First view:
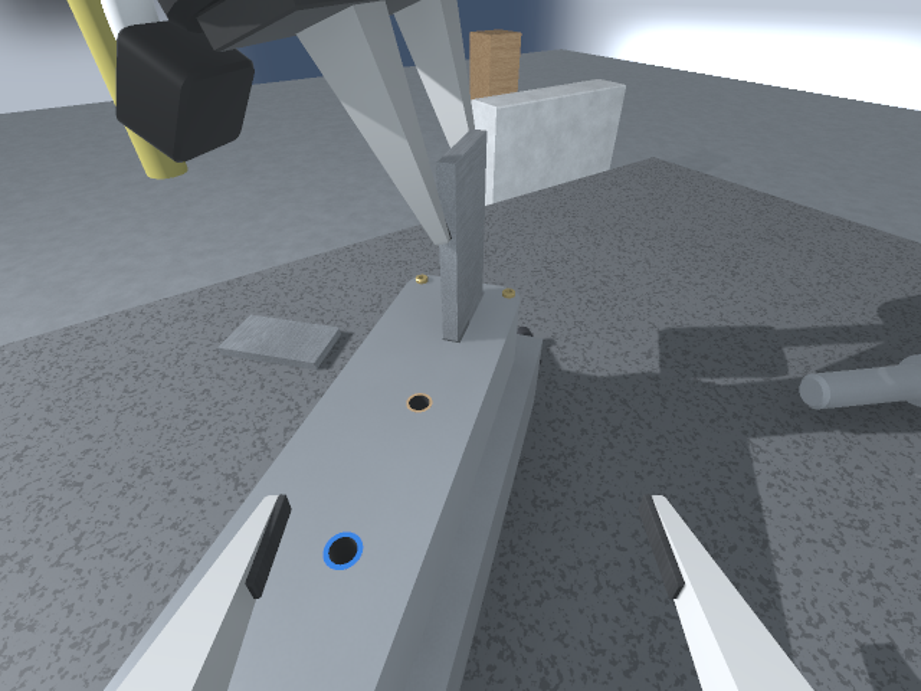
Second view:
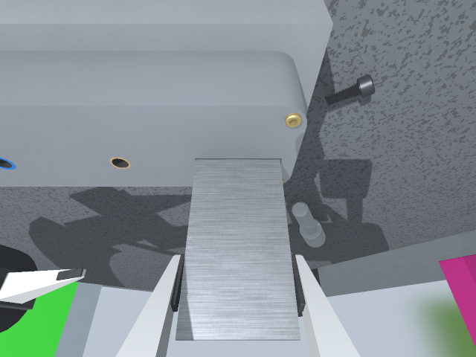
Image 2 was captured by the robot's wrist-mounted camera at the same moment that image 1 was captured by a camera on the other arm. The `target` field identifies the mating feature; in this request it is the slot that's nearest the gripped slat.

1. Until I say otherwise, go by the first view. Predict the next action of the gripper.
It's lined up and straight, so slide it straight in.
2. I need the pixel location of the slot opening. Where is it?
(465, 314)
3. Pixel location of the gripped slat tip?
(464, 313)
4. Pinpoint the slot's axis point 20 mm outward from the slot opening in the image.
(465, 269)
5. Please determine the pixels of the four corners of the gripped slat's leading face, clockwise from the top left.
(469, 289), (482, 292), (457, 341), (443, 338)
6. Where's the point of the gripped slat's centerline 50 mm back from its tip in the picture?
(463, 185)
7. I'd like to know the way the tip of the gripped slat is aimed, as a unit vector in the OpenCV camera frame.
[0.00, 0.75, 0.66]
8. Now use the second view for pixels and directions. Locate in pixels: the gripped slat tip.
(237, 163)
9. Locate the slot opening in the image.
(238, 163)
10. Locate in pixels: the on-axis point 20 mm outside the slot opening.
(238, 206)
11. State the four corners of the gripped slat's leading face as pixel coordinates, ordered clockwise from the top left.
(195, 159), (279, 158), (278, 167), (197, 167)
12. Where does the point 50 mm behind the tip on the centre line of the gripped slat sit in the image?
(238, 292)
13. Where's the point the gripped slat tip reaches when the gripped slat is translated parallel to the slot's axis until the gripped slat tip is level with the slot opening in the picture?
(237, 162)
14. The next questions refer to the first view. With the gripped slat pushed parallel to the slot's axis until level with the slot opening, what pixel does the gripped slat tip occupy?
(464, 314)
